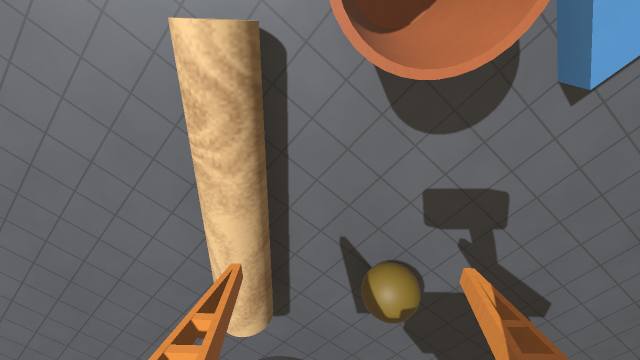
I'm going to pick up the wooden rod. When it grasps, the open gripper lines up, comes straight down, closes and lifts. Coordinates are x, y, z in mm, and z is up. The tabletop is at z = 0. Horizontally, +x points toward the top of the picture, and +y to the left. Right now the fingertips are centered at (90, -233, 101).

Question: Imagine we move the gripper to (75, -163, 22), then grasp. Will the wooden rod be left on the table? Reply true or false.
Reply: false

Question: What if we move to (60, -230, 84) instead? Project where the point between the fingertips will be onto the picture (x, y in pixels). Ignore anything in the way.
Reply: (339, 294)

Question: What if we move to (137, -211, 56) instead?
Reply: (298, 113)
